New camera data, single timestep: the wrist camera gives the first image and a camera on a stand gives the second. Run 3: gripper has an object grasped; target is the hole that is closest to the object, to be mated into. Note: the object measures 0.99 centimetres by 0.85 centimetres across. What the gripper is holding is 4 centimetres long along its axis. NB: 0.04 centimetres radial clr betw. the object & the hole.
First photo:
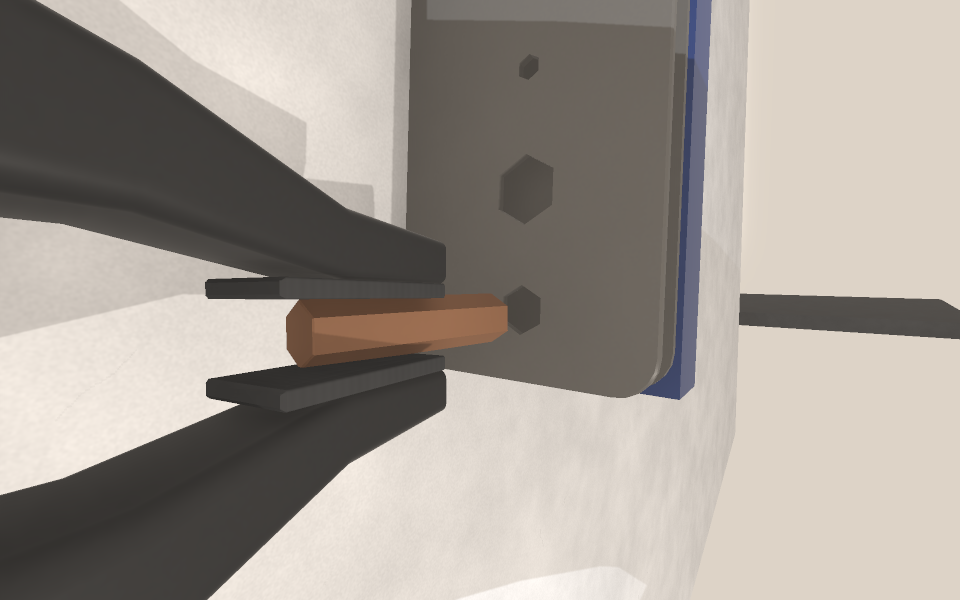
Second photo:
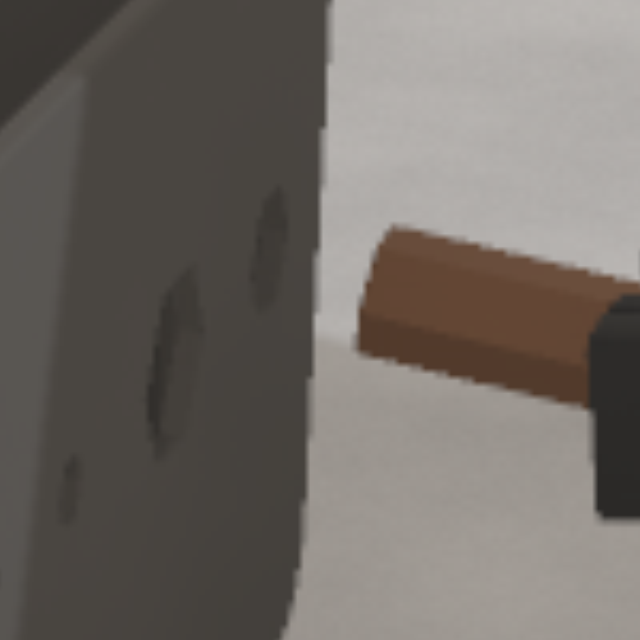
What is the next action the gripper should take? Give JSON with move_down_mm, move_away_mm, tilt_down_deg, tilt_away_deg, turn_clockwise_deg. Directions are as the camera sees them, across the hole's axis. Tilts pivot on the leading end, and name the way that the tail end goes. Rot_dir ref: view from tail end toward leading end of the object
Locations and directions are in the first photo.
{"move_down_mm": -1.2, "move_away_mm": -2.5, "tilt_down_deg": -1, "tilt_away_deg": -8, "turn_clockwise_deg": 2}
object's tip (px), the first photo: (492, 317)
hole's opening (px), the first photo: (520, 309)
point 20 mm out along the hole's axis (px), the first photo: (464, 312)
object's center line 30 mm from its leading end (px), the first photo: (362, 329)
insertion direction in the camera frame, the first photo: [0.58, -0.01, 0.82]
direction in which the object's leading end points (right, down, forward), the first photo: [0.69, -0.03, 0.73]
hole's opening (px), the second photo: (269, 253)
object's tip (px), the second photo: (372, 288)
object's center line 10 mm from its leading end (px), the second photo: (505, 320)
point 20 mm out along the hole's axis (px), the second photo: (539, 282)
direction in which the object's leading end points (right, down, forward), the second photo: [-0.92, -0.26, 0.28]
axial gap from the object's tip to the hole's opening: 7.5 mm
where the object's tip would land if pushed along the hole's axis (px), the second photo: (273, 277)
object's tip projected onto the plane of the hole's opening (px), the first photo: (511, 316)
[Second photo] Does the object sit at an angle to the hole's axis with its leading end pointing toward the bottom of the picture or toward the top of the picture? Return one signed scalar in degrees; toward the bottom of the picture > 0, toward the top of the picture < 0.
-7
